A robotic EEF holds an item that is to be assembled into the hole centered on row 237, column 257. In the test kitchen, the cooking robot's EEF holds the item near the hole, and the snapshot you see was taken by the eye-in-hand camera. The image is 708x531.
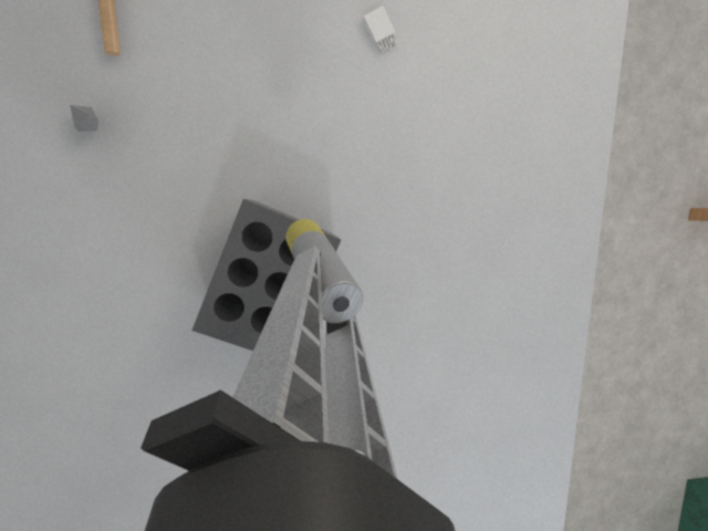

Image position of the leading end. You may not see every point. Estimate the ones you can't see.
x=303, y=235
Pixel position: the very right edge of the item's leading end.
x=320, y=233
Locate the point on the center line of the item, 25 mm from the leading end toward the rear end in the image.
x=315, y=256
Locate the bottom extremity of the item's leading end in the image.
x=302, y=251
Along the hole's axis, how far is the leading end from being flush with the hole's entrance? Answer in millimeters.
Unclear from nearly end-on: probably 28 to 53 mm. A side view would settle it.
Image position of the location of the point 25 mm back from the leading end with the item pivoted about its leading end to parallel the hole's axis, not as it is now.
x=304, y=239
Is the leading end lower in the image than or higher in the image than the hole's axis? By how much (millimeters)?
4.1 mm higher
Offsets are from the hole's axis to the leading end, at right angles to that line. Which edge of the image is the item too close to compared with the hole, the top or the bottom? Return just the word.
top
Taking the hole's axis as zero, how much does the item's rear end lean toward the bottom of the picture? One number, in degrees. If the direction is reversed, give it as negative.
+18.5
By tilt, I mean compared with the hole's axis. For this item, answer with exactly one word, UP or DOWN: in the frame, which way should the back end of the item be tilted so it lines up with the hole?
UP
